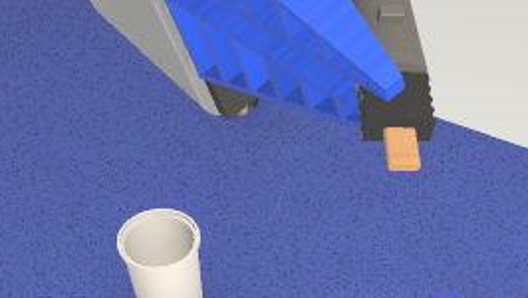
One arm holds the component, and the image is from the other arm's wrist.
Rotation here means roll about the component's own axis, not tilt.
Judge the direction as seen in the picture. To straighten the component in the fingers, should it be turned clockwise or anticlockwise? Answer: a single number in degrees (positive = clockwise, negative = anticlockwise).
-18
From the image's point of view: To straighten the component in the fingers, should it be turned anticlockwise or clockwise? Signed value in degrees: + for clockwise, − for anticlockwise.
-18
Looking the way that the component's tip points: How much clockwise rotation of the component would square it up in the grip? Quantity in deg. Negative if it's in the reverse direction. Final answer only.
18
